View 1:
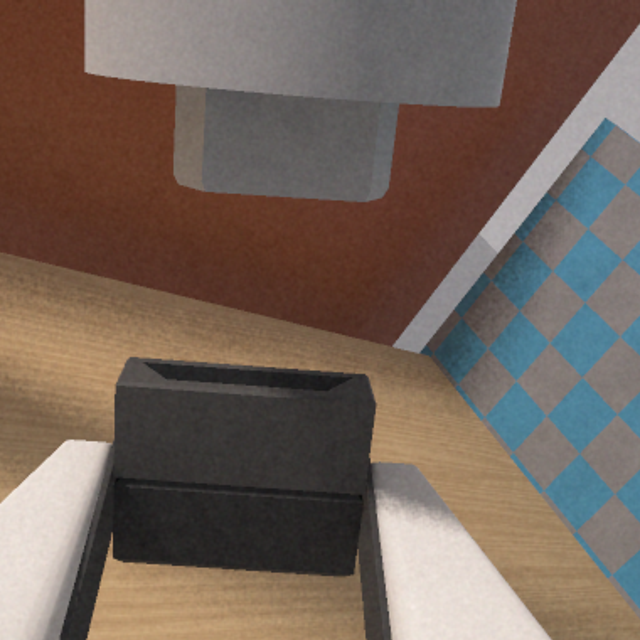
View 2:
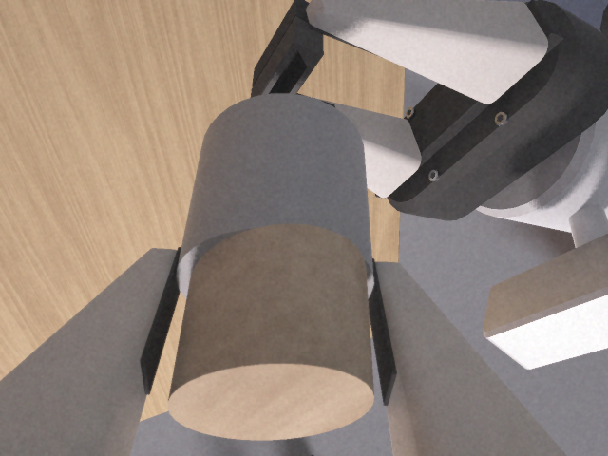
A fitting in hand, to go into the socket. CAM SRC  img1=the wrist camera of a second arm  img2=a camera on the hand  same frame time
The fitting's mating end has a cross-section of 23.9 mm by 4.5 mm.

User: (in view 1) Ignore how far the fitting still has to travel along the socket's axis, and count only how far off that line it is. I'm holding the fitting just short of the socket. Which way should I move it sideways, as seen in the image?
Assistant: Left.
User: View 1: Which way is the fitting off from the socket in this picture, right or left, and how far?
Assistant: Right, 2 mm
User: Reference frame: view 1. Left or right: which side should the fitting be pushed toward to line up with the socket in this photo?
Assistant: left
